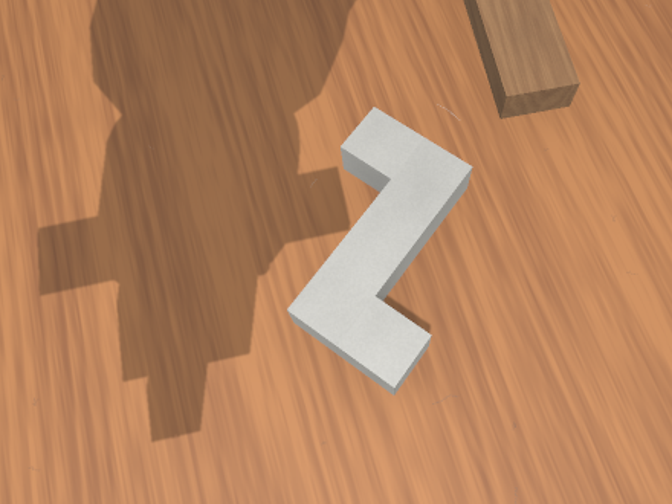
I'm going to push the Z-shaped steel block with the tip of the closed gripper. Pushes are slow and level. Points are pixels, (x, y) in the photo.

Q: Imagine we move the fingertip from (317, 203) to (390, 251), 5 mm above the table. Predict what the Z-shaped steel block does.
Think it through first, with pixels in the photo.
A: In the photo, it goes mostly right.
The center of mass is at (383, 244).
The push's line passes through the center of mass.
Pushing right, through the center of mass, slides it with almost no turn.
Answer: It slides along with almost no turn.
